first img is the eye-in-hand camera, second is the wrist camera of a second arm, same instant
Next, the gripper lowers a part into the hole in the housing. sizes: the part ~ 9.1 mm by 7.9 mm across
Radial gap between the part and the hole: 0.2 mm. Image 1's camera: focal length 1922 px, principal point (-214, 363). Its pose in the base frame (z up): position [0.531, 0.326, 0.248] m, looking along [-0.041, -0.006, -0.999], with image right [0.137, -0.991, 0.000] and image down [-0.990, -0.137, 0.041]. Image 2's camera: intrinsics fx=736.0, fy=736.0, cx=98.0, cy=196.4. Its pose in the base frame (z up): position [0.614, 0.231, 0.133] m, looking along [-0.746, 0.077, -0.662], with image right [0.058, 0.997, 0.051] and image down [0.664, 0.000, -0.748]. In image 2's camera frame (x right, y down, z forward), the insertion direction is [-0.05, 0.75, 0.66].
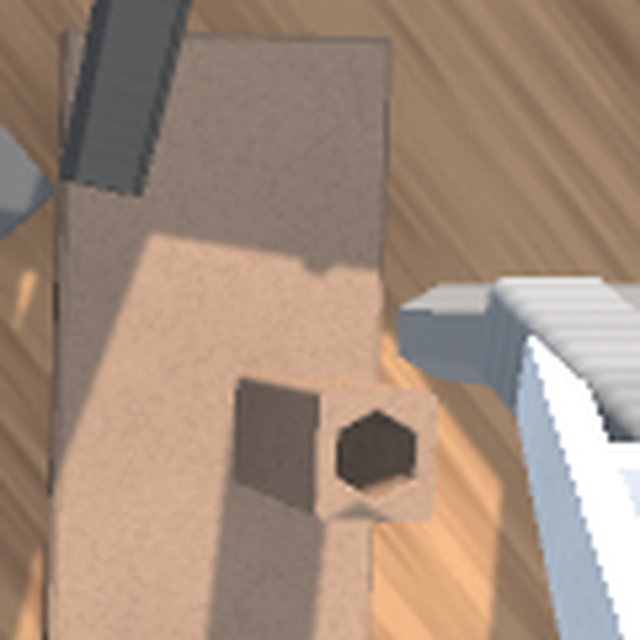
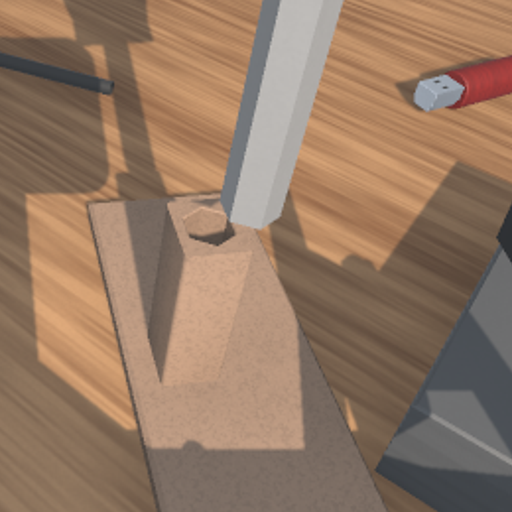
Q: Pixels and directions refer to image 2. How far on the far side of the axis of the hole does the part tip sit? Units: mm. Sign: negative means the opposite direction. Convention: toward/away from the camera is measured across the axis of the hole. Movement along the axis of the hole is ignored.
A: -12
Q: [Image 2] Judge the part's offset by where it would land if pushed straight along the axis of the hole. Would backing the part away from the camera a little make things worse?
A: No
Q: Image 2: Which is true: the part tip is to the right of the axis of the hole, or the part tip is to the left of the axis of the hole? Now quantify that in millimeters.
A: right, 6 mm
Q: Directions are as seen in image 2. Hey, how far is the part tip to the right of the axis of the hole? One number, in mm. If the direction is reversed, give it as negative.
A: +6
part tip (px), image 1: (437, 332)
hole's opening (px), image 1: (376, 456)
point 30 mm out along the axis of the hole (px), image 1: (477, 485)
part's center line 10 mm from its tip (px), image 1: (474, 335)
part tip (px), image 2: (249, 208)
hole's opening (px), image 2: (209, 225)
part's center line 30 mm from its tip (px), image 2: (295, 27)
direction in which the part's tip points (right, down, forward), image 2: [-0.05, 0.75, 0.66]
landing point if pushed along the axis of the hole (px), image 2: (230, 283)
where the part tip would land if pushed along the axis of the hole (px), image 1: (384, 328)
